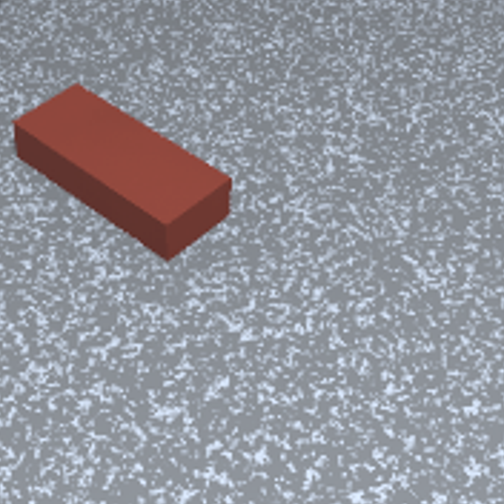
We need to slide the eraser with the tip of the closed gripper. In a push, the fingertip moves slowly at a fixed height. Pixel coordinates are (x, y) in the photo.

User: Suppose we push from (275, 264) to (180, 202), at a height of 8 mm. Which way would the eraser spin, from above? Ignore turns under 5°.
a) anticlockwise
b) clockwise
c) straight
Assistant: c

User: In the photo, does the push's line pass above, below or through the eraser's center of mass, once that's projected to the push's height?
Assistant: Through it
